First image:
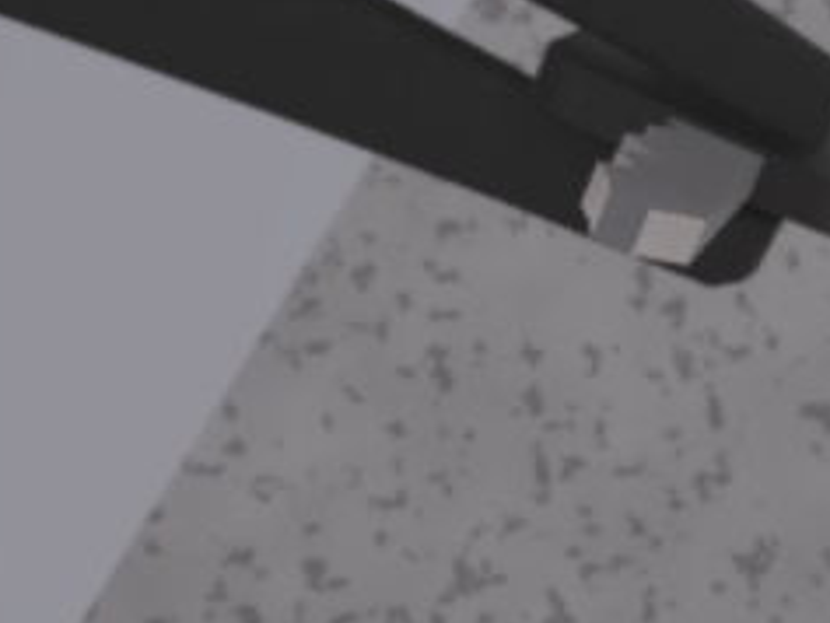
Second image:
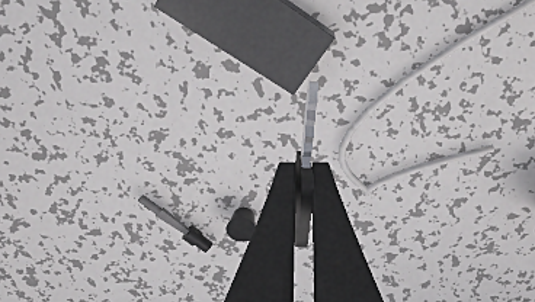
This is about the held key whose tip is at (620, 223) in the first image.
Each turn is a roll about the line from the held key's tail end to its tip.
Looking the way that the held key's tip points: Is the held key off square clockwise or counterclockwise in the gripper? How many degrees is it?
4.6° clockwise
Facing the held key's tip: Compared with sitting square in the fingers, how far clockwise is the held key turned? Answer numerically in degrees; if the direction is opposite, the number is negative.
-4.6
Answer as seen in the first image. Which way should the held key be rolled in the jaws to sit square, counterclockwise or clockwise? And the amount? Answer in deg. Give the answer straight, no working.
4.6° clockwise
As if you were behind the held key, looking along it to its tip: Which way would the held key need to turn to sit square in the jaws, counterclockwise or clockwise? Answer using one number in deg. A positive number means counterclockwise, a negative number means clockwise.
+4.6
